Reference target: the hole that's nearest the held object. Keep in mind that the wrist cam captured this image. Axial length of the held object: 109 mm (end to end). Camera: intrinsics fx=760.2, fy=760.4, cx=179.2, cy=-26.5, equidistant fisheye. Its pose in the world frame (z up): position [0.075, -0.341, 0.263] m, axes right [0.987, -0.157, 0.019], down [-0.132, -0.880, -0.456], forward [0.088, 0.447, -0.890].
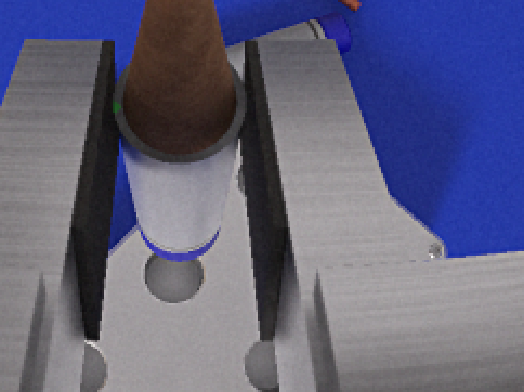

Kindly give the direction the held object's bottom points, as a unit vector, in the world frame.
[0.01, -0.09, -1.00]
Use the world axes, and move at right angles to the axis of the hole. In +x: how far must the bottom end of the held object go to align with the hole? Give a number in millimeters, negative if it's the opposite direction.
-0.9
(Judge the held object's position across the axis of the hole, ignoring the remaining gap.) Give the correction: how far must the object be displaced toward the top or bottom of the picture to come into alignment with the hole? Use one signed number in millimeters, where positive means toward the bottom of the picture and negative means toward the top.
+4.0 mm
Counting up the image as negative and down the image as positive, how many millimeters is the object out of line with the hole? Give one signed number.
-4.0 mm
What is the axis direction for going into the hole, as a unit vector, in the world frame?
[0.00, 0.00, -1.00]
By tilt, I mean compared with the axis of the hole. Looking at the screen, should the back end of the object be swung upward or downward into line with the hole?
downward
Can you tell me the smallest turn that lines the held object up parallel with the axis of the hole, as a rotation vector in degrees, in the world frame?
[5, 0, 0]
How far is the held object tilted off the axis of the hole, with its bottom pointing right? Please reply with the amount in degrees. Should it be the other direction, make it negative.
1
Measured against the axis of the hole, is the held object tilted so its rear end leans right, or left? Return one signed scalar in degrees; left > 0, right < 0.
1
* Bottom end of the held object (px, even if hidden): (179, 223)
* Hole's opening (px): (173, 273)
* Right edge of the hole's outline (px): (203, 273)
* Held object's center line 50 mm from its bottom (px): (179, 147)
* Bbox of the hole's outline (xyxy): [144, 245, 203, 302]
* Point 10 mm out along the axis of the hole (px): (174, 271)
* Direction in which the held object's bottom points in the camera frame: [0.00, 0.53, 0.85]
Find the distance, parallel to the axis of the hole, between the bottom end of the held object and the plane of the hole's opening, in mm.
Hard to tell from nearly end-on: roughly 73 to 99 mm. A side view would settle it.
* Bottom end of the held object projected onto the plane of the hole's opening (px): (174, 261)
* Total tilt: 5 degrees
